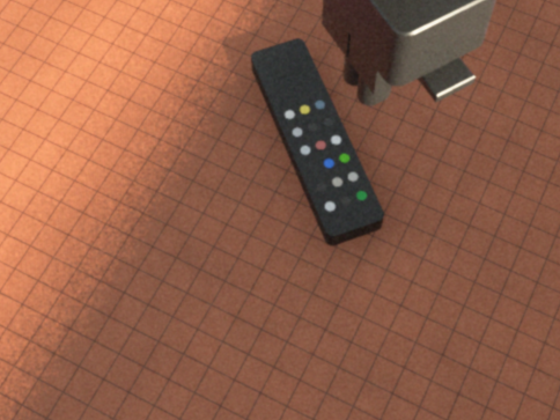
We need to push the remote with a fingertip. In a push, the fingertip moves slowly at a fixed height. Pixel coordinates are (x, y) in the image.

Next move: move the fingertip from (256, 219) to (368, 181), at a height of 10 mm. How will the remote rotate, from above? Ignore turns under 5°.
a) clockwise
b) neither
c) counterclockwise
c
